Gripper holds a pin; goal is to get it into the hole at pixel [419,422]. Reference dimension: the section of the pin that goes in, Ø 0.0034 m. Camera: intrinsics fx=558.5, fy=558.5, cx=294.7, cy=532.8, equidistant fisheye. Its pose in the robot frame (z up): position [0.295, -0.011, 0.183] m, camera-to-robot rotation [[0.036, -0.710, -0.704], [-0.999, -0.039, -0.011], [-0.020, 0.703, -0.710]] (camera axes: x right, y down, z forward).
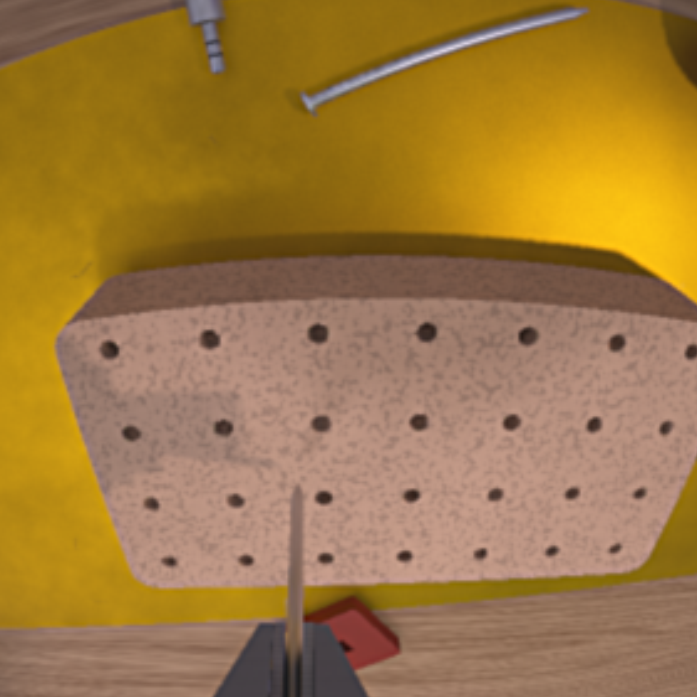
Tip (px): [298, 483]
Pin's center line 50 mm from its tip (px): [293, 648]
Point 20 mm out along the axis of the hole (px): [433, 471]
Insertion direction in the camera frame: [0.02, -0.70, 0.71]
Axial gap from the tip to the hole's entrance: 6.8 mm
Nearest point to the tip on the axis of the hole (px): [423, 438]
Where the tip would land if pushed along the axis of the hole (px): [298, 467]

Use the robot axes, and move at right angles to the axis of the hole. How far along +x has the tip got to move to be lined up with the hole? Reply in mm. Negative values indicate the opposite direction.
16.3

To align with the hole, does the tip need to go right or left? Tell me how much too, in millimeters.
Right, 32.5 mm

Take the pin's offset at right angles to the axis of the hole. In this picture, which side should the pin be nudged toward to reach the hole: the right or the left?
It should be nudged toward the right.

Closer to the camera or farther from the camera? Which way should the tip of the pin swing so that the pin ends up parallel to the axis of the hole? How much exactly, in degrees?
0°

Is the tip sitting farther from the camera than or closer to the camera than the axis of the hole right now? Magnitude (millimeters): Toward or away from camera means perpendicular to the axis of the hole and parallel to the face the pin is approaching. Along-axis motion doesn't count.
Farther, 10.1 mm

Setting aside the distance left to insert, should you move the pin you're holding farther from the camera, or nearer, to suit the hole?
Nearer

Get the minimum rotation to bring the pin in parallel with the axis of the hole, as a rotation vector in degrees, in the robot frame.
[0, 0, 0]

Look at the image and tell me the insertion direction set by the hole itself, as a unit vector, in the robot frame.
[0.00, 0.00, -1.00]

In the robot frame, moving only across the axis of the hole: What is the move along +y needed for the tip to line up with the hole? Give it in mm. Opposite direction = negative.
-29.9
